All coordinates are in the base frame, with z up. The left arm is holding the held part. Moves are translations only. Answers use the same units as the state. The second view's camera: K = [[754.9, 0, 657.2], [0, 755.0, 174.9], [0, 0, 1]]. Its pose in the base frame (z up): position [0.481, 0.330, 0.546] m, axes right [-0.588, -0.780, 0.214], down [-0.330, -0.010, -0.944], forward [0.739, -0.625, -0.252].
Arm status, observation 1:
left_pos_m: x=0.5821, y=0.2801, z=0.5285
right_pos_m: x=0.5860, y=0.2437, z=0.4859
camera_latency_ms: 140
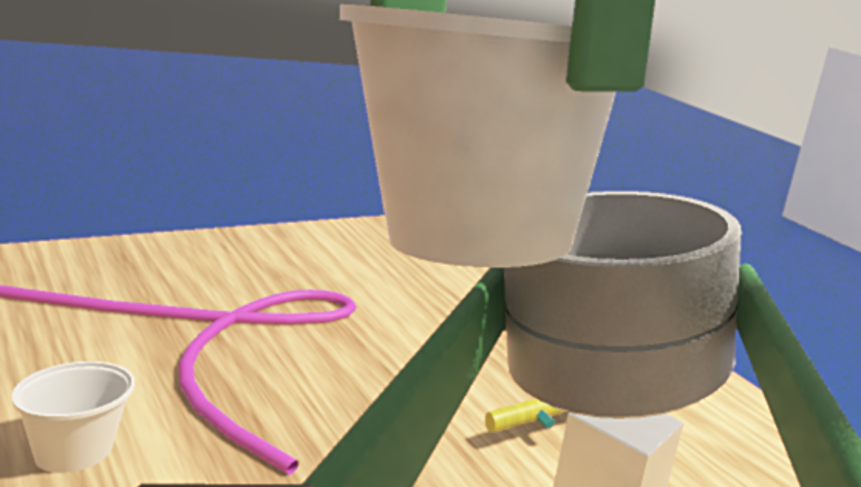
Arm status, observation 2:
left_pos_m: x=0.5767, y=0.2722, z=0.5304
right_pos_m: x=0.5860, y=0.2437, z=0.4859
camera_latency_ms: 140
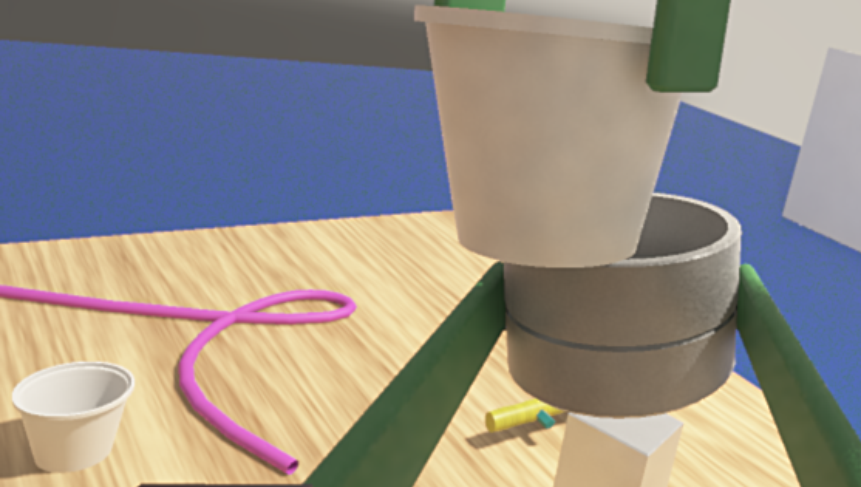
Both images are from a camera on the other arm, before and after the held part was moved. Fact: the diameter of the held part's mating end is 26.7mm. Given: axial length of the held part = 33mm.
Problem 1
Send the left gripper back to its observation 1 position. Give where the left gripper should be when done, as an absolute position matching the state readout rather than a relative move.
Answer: x=0.5821, y=0.2801, z=0.5285

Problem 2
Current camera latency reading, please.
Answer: 140 ms

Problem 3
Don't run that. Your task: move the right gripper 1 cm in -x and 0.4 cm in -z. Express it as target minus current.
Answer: x=-0.0100, y=0.0000, z=-0.0040
